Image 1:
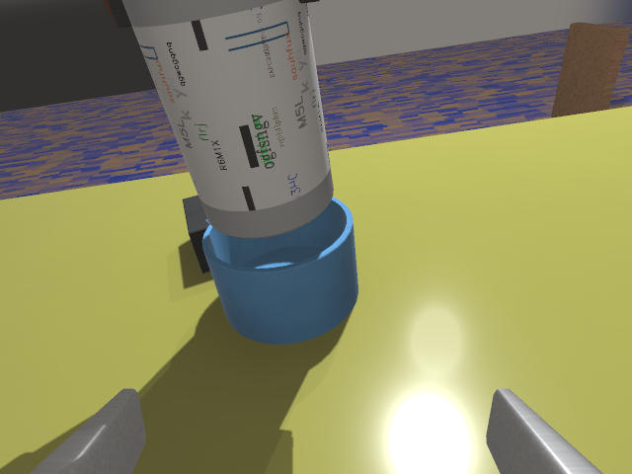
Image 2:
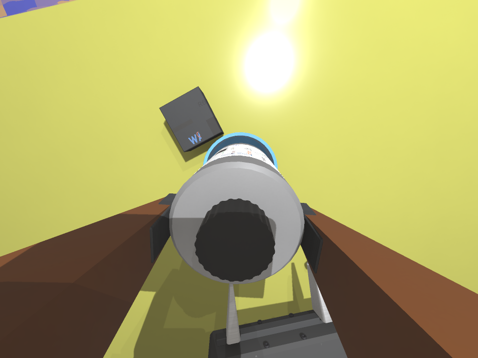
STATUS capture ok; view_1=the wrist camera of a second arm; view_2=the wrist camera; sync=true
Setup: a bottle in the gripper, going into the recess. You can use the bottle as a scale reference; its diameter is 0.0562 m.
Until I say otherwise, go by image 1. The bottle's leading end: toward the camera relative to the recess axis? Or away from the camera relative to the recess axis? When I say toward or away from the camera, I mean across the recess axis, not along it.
Toward
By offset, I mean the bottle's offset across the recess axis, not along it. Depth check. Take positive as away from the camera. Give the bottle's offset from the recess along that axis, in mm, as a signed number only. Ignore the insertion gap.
-2.1
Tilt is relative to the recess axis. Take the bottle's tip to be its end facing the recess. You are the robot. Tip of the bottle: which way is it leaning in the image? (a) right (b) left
a
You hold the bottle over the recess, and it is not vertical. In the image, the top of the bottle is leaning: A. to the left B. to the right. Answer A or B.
A
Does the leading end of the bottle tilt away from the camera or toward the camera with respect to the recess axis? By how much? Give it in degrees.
Away, 4°
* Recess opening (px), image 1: (277, 225)
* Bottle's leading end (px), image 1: (271, 201)
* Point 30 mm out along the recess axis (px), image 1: (265, 165)
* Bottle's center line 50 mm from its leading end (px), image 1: (240, 86)
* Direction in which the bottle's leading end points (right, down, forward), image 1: [0.15, 0.79, 0.60]
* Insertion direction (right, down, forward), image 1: [0.12, 0.83, 0.55]
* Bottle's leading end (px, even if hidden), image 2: (240, 175)
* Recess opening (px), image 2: (240, 170)
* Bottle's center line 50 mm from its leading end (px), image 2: (238, 194)
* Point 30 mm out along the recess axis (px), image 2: (240, 176)
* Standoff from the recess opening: 13.5 mm
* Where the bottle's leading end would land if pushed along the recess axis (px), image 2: (240, 173)
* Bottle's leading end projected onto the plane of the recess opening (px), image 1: (276, 227)
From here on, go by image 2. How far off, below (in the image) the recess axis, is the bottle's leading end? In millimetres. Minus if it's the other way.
2.2
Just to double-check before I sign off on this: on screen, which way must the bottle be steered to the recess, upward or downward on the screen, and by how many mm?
Upward, 2.2 mm
